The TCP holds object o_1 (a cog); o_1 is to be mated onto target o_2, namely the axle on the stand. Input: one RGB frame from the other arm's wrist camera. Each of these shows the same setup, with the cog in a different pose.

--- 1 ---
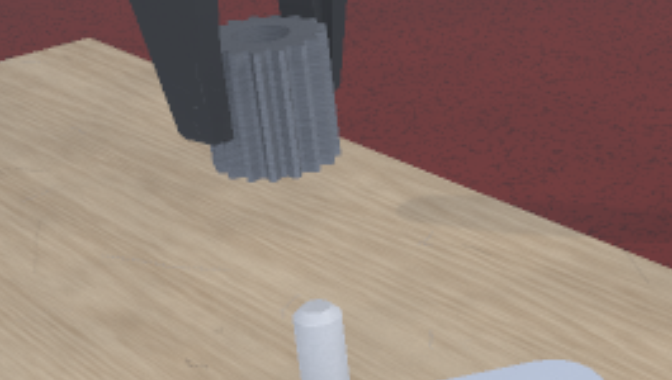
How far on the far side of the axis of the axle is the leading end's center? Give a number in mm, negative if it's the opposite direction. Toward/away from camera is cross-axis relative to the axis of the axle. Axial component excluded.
14

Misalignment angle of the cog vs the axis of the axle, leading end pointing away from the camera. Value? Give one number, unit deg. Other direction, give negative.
0

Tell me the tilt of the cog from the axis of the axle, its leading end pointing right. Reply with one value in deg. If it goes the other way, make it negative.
0
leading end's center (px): (277, 157)
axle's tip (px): (315, 306)

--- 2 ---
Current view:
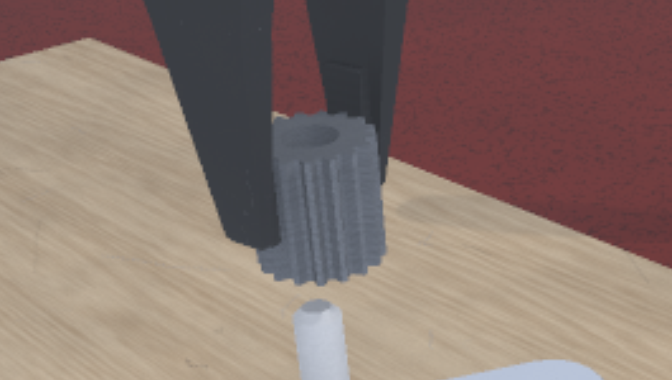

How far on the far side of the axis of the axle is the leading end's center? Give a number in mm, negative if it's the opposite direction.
2

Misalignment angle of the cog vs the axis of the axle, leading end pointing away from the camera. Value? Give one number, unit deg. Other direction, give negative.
2

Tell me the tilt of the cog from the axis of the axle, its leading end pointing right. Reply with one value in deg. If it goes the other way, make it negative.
-1
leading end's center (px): (322, 255)
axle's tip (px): (315, 306)

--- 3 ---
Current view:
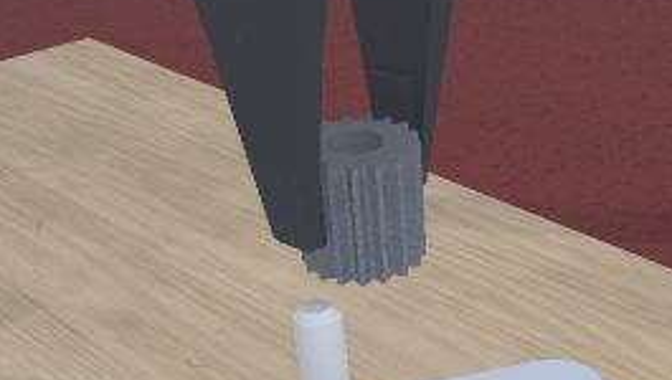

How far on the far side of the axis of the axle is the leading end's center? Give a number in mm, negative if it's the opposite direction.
10

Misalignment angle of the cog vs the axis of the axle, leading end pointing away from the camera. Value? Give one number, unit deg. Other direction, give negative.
4

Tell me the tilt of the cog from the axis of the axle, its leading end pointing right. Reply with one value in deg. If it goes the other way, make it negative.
-1
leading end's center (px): (364, 254)
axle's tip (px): (315, 306)

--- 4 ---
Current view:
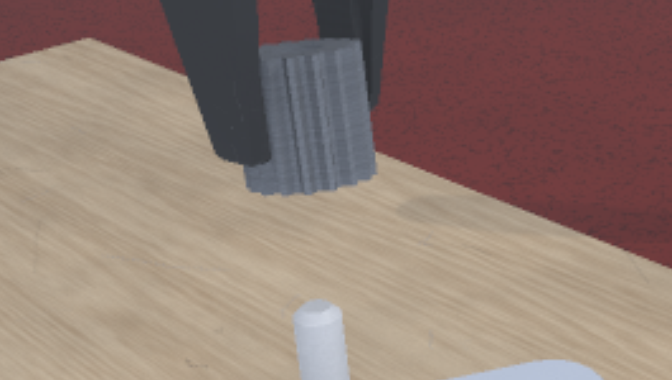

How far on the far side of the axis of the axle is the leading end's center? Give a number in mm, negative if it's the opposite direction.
4

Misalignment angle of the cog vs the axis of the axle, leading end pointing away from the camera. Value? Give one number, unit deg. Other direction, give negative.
-10

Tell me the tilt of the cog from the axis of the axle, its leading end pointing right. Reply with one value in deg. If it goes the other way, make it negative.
1
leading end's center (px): (312, 179)
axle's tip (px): (315, 306)

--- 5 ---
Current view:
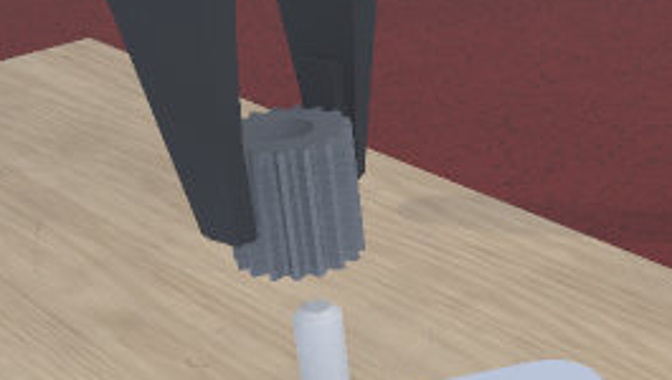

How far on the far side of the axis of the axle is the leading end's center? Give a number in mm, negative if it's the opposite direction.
-1

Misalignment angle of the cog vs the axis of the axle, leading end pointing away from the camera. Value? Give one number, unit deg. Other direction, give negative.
0

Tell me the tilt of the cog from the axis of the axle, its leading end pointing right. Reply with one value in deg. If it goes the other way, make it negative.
0
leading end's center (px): (300, 251)
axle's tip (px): (315, 306)

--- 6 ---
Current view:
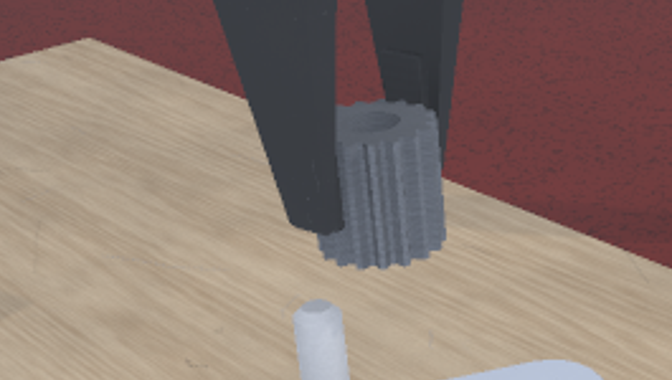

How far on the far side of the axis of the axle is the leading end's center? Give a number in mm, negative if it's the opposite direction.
3

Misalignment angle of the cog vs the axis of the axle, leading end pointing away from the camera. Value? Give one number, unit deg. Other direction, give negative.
0

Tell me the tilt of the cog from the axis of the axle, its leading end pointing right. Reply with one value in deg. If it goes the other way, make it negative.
0
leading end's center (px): (382, 242)
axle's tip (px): (315, 306)

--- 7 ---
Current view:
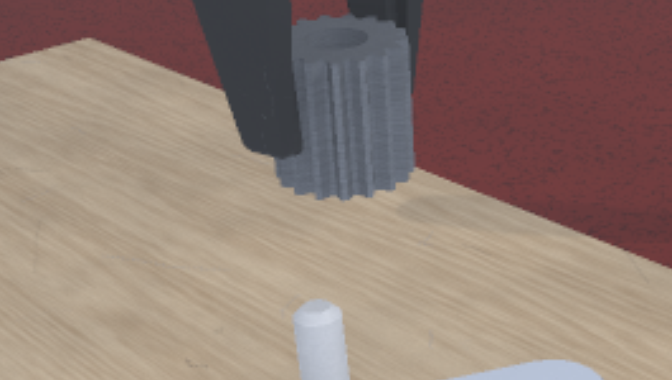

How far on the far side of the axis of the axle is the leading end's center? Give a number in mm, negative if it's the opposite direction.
-9

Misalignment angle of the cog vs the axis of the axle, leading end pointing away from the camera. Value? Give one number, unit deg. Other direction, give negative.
3

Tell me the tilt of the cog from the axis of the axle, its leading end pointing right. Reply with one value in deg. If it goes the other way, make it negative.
-2
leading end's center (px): (345, 170)
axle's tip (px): (315, 306)

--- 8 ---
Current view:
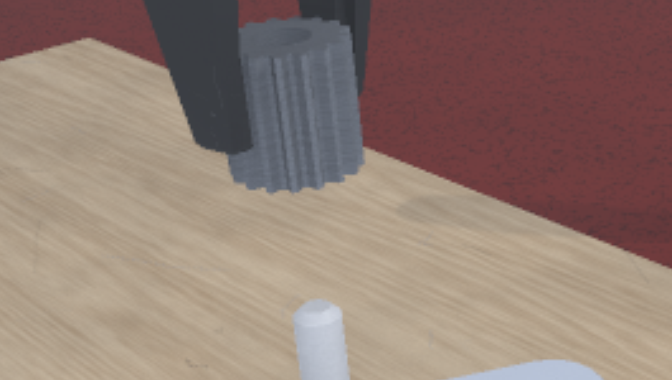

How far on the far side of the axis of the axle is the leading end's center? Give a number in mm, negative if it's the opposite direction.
0

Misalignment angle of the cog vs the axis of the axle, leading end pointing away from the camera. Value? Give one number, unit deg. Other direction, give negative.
0

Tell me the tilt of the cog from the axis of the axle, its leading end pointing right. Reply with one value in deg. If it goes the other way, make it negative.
0
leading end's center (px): (297, 166)
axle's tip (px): (315, 306)
